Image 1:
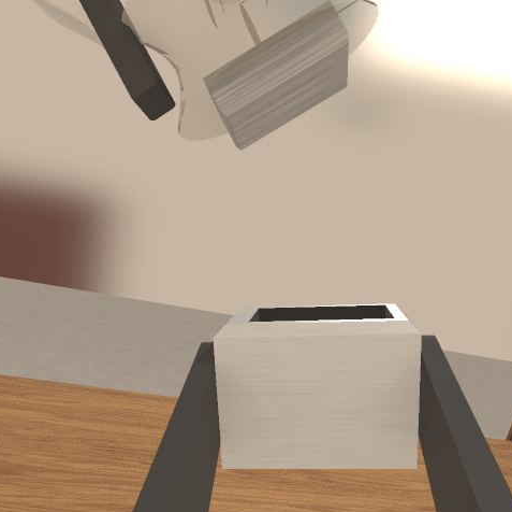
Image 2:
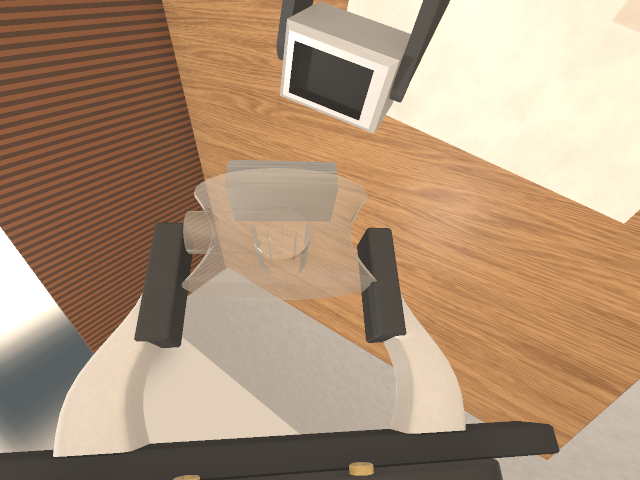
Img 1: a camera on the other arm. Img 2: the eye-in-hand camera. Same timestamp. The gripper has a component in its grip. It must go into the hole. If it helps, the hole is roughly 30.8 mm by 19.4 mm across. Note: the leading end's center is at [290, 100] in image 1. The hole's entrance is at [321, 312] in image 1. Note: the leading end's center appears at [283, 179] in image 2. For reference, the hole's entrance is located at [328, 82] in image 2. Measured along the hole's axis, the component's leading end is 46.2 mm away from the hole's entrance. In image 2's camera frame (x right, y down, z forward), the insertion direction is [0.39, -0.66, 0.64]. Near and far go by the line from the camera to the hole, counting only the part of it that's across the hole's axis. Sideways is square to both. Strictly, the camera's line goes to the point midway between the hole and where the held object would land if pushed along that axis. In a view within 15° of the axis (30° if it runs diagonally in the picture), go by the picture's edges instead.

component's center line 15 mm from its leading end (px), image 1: [259, 43]
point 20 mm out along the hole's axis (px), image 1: [319, 221]
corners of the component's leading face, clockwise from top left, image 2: [230, 159], [333, 162], [326, 195], [239, 194]
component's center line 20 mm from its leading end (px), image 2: [282, 238]
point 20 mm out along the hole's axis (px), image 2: [305, 103]
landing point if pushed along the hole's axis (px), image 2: [336, 115]
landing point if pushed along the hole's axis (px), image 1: [296, 306]
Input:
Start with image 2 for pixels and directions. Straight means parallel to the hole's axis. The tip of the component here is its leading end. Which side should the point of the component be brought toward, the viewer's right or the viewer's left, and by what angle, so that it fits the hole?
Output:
The viewer's right, 32°
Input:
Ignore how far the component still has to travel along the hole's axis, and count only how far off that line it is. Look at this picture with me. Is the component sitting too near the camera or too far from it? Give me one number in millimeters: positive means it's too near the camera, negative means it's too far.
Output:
-6.9 mm
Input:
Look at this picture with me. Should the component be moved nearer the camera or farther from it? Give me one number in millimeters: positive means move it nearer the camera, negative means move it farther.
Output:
+6.9 mm
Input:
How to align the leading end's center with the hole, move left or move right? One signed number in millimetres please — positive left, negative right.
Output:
10.7
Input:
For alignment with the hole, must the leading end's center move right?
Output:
no
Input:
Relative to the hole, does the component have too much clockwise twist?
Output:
No.
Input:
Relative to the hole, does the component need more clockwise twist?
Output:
Yes.
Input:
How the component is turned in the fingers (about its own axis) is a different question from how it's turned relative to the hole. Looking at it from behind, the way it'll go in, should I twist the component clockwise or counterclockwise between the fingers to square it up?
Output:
clockwise
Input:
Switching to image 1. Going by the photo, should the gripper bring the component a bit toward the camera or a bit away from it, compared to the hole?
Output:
A bit toward the camera, 11.4 mm.
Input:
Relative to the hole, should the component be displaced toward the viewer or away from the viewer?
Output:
Toward the viewer
